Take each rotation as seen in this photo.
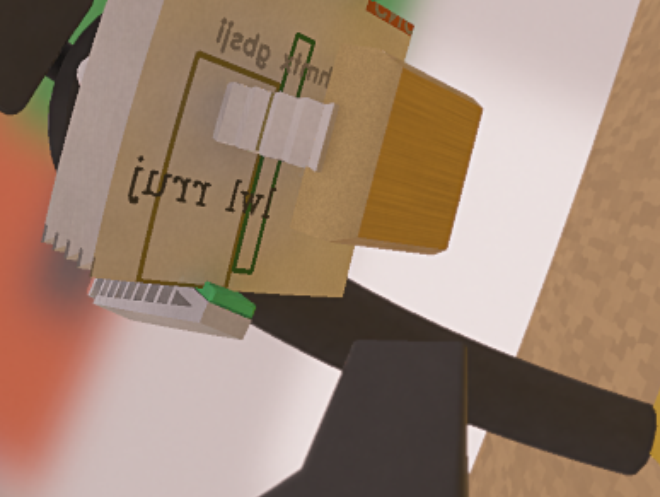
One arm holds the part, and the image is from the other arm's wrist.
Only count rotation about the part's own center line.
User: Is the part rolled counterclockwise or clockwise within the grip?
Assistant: Counterclockwise

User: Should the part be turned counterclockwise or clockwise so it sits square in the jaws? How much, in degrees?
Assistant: Clockwise, 12°

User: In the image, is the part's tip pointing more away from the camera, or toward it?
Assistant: Toward
